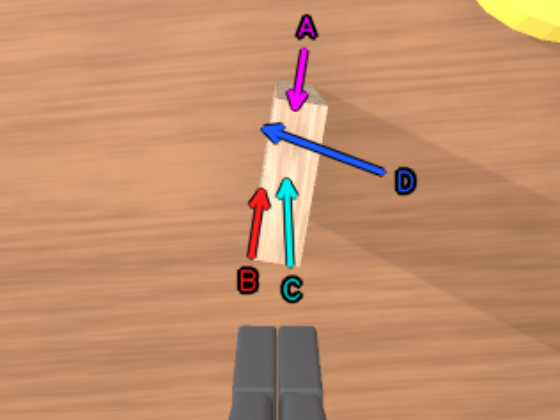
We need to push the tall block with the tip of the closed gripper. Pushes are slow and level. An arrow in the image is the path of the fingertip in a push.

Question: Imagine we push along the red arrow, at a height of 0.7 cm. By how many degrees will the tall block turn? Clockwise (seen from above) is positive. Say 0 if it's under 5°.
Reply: 0
